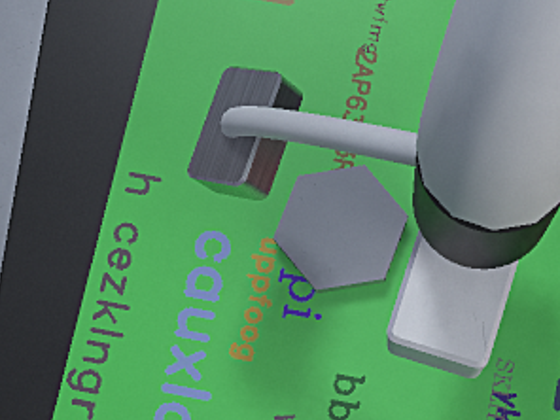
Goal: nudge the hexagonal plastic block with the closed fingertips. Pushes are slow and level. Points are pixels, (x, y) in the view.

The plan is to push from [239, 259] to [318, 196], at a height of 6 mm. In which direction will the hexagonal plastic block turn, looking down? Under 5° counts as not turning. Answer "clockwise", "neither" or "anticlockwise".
clockwise
